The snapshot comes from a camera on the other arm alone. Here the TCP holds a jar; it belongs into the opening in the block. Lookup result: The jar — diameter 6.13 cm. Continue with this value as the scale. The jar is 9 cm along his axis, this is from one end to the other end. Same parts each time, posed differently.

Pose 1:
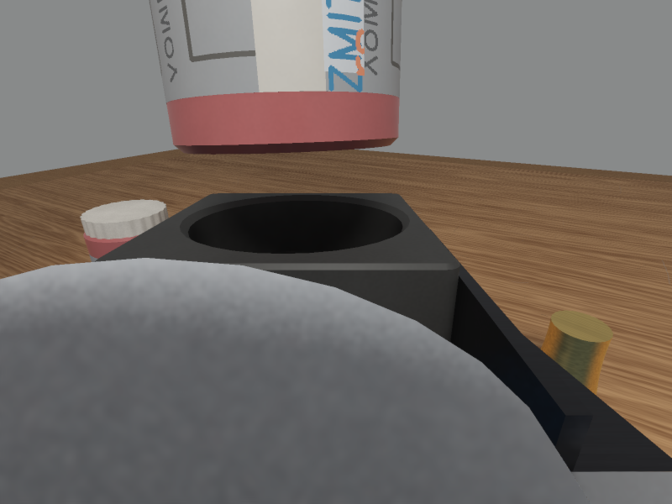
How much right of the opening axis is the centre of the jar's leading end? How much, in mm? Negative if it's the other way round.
-1.7

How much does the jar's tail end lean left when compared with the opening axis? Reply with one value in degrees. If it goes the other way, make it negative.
1.6

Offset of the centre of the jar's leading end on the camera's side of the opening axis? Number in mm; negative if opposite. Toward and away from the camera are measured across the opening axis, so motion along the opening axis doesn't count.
5.9
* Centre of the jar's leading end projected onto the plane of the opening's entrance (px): (293, 220)

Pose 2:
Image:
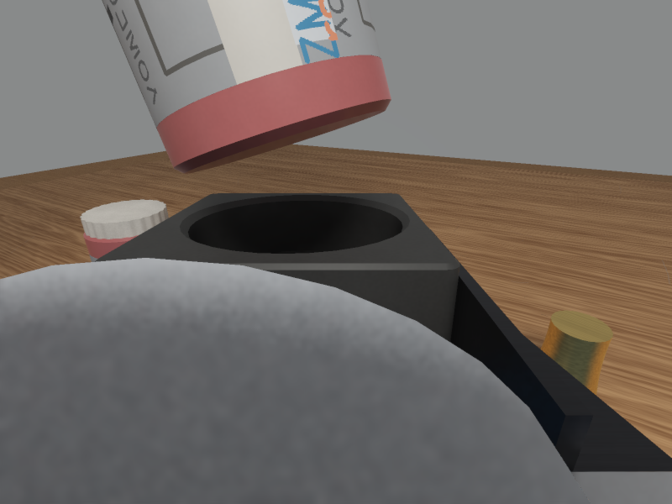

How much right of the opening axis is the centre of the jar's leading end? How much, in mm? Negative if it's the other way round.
-2.6

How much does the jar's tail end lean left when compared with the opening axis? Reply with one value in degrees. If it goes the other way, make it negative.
16.4

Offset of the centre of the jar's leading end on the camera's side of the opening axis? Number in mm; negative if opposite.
7.3
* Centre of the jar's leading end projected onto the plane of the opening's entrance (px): (290, 221)

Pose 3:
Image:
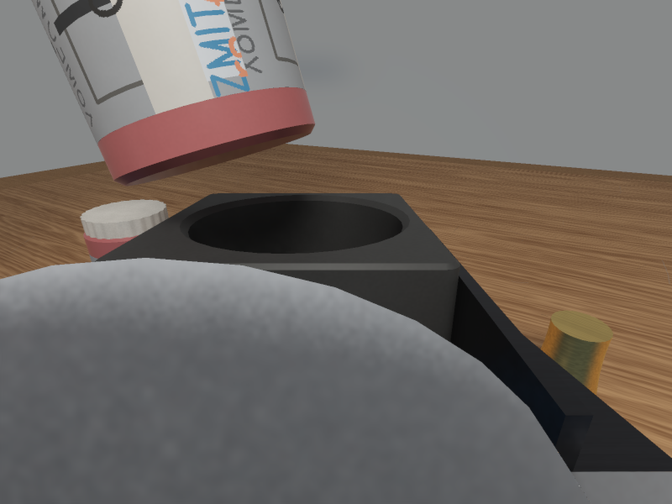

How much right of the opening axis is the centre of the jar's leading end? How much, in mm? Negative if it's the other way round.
-22.1

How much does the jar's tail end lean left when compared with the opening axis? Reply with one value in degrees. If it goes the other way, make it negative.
14.8

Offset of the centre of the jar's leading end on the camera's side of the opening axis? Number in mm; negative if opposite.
-6.9
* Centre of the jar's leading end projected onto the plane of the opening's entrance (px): (229, 214)

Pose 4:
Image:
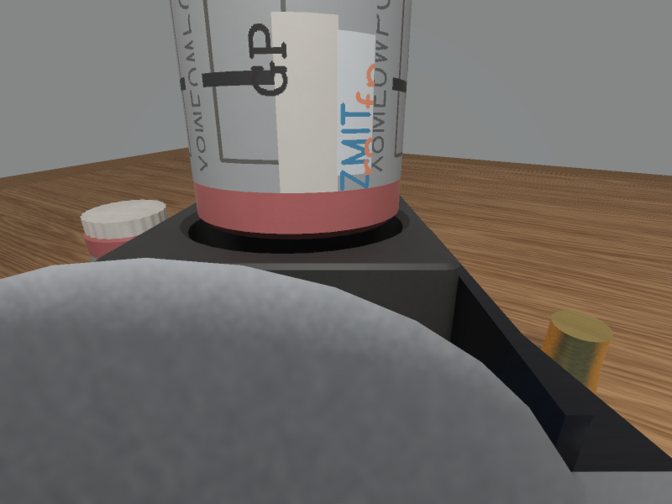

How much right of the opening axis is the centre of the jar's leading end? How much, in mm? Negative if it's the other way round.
0.9

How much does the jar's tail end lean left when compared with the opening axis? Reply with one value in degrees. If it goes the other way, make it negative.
-0.1

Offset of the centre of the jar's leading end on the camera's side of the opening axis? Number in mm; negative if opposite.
1.5
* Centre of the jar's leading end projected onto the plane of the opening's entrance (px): (301, 216)
